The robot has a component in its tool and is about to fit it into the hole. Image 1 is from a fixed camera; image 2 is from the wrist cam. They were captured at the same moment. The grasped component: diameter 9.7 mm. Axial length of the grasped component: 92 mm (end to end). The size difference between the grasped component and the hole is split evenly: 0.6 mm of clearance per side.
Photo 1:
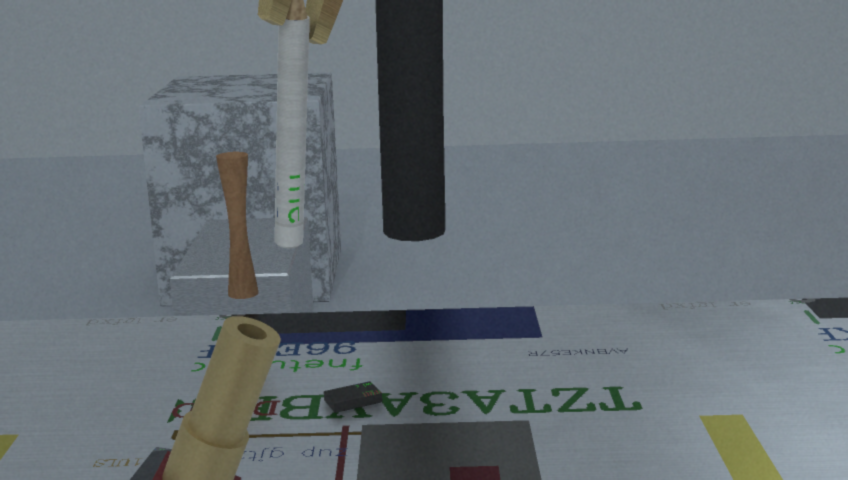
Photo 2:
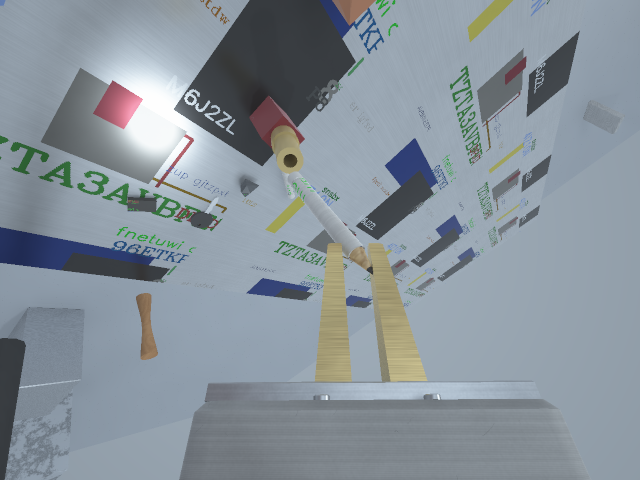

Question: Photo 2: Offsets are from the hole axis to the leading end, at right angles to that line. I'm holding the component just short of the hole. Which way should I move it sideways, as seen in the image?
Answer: Right.

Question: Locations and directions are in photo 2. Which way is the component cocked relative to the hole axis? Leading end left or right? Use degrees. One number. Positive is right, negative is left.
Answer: -14

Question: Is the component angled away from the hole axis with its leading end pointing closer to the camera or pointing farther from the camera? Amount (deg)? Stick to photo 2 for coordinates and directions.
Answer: 12 deg closer

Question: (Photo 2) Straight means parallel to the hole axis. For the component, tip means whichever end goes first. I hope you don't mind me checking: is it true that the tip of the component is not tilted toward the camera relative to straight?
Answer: No
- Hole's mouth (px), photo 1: (252, 331)
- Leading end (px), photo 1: (288, 243)
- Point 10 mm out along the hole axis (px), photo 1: (261, 306)
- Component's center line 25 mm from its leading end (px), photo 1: (290, 175)
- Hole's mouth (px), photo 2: (290, 160)
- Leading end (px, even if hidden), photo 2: (293, 177)
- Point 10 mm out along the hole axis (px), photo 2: (291, 165)
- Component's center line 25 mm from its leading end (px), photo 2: (309, 196)
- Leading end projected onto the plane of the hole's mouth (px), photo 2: (288, 160)
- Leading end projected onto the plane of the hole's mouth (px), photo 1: (255, 332)
